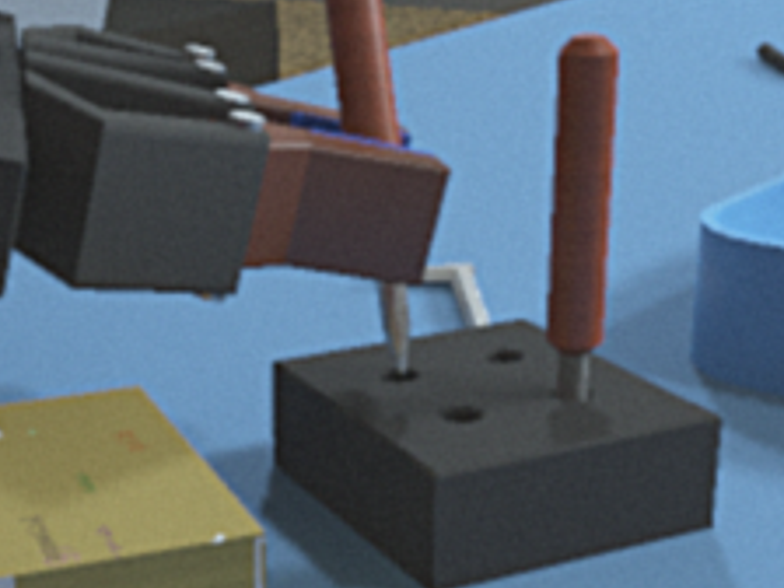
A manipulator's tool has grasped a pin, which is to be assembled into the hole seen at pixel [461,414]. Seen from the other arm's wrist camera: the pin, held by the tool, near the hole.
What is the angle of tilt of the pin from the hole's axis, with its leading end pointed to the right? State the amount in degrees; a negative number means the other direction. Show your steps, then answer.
Leading end at (402, 372)
50 mm back along its center line: (358, 42)
If it were straight, that would be at (406, 33)
The difference has a component of 52.4 px to the left
At about 6.93 px/mm, that's 52.4 / 6.93 = 7.6 mm
Its top leans asin(7.6 / 50) = 9° that way, so its leading end points to the right
So: +9
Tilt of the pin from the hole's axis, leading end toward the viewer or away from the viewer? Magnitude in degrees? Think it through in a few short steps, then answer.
If it were straight, the pin would be seen about 70° from end-on
It's seen about 91° from end-on
Its top leans 91 - 70 = 21° away from the viewer, so its leading end points toward the viewer
So: Toward, 21 deg
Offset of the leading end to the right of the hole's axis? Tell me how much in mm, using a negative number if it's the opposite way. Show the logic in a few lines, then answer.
Leading end at (402, 372), hole at (461, 414)
Gap along the axis ≈ 4.7 mm
Pushed straight in, it lands at (402, 401)
Its miss has a component of 59.2 px to the left
Scale that way ≈ 6.73 px/mm
Offset = 59.2 / 6.73 = 8.8 mm
So: -8.8
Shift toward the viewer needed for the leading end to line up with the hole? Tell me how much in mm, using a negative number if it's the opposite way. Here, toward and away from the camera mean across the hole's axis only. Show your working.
Leading end at (402, 372), hole at (461, 414)
Gap along the axis ≈ 4.7 mm
Pushed straight in, it lands at (402, 401)
Its miss has a component of 11.7 px away from the viewer
Scale that way ≈ 2.4 px/mm
Offset = 11.7 / 2.4 = 4.9 mm
So: +4.9
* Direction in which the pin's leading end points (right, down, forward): [0.13, 0.99, 0.00]
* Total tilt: 23 deg
